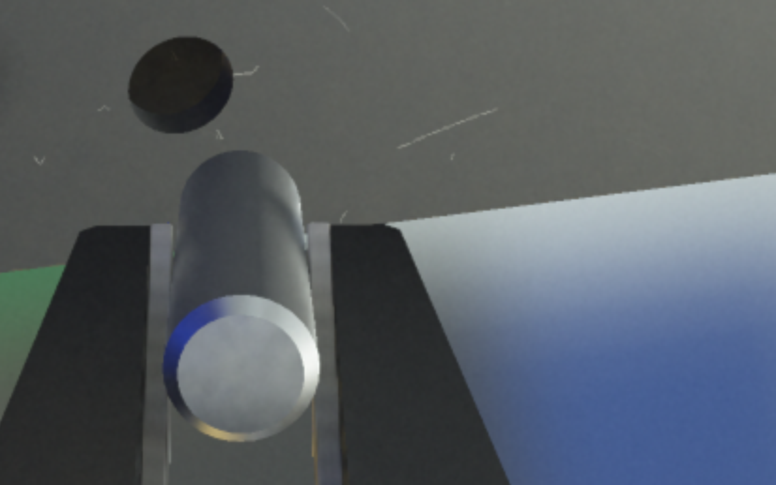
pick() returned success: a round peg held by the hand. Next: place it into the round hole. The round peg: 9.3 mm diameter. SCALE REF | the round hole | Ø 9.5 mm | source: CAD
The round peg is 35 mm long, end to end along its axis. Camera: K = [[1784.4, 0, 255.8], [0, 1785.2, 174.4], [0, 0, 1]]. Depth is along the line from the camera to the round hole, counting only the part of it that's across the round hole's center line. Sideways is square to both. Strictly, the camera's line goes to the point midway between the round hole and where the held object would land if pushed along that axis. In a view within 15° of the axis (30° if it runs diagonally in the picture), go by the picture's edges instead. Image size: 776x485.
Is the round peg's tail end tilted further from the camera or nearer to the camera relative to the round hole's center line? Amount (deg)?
nearer, 20 degrees
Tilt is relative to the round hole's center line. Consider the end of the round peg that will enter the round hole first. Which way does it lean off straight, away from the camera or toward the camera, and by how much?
Away from the camera, 20°
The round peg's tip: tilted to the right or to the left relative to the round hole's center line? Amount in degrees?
right, 8 degrees
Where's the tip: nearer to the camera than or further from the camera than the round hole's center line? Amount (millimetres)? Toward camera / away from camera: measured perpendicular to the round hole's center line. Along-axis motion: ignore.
nearer, 0.5 mm
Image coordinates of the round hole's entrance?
[181, 85]
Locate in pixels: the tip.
[240, 205]
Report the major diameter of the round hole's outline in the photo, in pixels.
109 px
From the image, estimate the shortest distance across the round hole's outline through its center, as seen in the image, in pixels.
93 px
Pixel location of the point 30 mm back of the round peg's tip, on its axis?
[240, 345]
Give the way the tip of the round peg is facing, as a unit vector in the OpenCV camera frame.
[-0.01, -0.27, 0.96]
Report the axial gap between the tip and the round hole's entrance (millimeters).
21.0 mm
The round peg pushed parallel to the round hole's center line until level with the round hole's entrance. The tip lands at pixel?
[172, 84]
